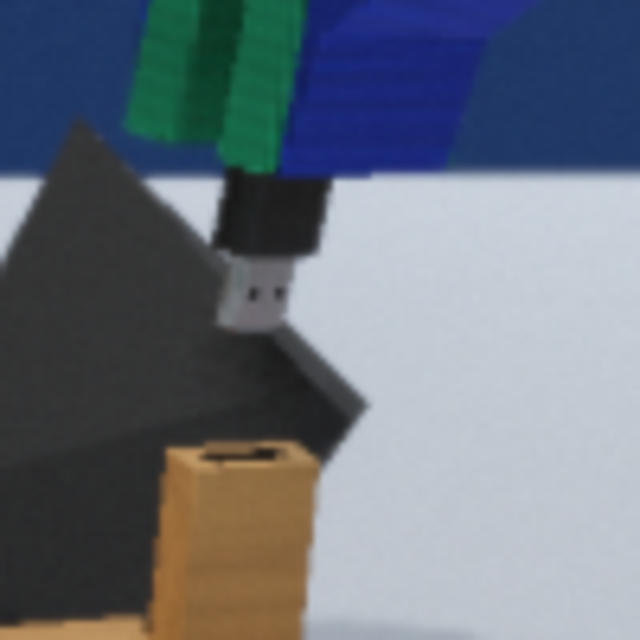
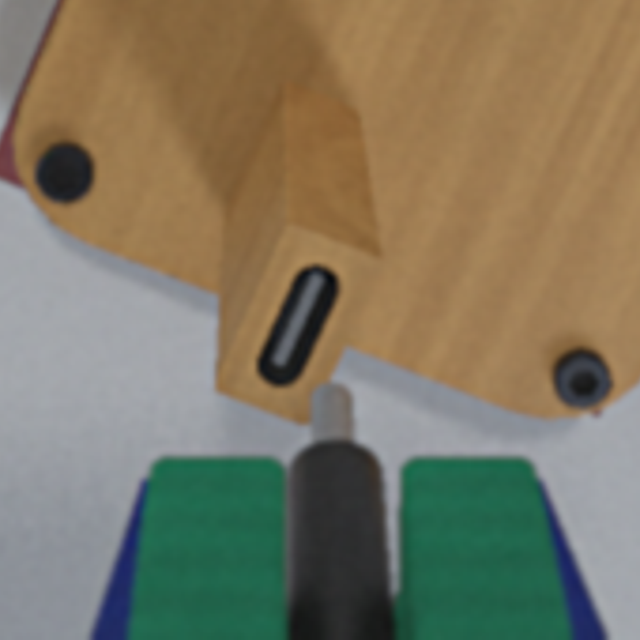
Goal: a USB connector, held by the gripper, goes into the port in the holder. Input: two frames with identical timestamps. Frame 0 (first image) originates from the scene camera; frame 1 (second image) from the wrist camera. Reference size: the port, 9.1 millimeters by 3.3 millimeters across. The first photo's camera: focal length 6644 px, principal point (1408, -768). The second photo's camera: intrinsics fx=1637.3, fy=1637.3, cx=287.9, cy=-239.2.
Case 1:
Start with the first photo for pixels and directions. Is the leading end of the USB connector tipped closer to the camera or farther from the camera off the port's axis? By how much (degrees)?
closer, 5°
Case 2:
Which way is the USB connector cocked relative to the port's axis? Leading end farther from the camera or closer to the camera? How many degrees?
closer, 5°
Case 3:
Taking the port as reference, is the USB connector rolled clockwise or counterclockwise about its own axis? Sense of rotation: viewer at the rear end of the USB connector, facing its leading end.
counterclockwise
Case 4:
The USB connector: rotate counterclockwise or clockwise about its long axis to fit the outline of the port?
clockwise
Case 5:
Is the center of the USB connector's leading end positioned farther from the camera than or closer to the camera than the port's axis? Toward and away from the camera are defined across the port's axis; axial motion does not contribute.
farther
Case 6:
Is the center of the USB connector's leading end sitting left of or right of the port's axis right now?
left
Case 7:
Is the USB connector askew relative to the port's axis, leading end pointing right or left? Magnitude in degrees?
left, 5°
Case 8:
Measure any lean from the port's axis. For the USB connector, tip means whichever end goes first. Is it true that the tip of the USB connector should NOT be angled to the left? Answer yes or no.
yes
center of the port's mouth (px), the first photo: (244, 455)
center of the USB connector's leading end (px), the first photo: (249, 325)
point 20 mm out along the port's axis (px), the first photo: (265, 245)
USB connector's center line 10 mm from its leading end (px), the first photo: (270, 220)
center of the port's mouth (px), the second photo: (298, 326)
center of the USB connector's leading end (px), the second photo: (331, 440)
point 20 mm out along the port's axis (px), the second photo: (306, 512)
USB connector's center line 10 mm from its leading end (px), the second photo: (336, 569)
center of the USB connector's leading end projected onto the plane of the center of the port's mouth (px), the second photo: (324, 338)
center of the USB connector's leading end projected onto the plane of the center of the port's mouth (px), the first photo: (237, 449)
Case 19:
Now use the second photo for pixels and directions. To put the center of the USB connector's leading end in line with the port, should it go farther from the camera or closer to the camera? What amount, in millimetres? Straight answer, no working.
closer, 1 mm
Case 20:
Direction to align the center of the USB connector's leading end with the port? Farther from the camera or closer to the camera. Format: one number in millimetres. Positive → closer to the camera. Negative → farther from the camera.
1
